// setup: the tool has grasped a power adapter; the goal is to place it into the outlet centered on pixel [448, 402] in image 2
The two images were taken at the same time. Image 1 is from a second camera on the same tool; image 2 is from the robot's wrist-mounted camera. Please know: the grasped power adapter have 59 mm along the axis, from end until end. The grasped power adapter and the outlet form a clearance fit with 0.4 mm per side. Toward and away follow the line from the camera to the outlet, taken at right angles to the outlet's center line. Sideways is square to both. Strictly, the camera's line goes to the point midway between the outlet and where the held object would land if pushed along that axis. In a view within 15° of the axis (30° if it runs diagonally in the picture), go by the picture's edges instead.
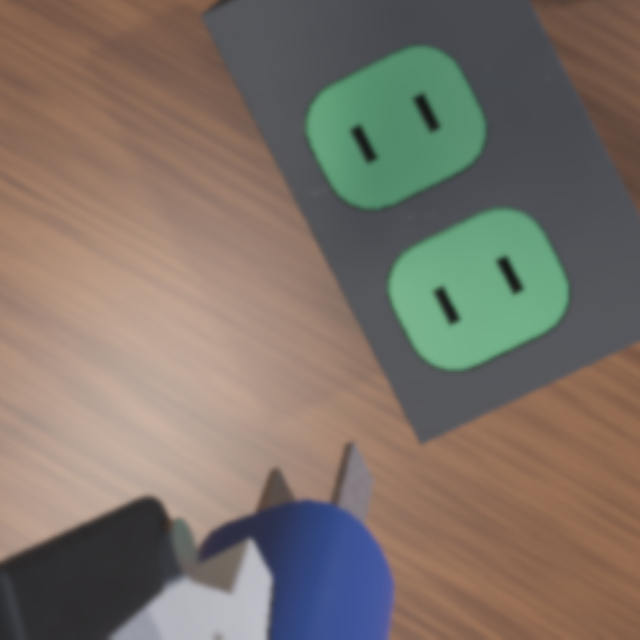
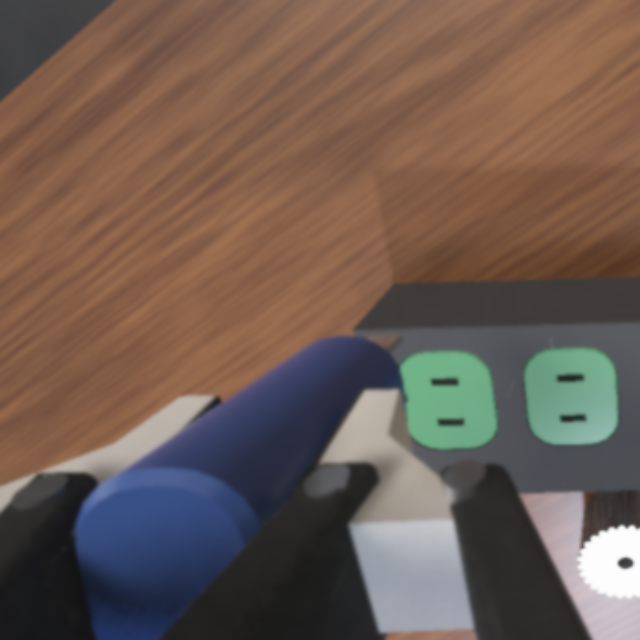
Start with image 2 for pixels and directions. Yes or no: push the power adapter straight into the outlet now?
No. Swing the power adapter's back end 5 degrees right and 9 degrees away from the camera, pivoting on its tip. Shift the power adapter 0.015 m right and 0.025 m away from the camera. Then guide it straight in.
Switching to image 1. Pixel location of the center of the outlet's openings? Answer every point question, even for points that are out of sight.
(478,290)
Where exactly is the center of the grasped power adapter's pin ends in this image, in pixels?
(321,472)
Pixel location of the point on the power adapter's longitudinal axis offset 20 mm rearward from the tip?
(287,596)
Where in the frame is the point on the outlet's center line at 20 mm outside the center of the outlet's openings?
(494,353)
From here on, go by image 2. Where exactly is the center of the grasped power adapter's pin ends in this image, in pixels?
(390,367)
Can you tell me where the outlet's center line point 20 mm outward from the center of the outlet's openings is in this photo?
(423,454)
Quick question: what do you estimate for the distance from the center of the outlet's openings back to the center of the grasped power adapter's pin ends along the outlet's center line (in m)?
0.030 m
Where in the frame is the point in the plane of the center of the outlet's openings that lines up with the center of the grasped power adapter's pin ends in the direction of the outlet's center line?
(435,302)
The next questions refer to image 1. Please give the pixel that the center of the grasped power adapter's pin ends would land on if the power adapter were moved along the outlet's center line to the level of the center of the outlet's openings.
(330,356)
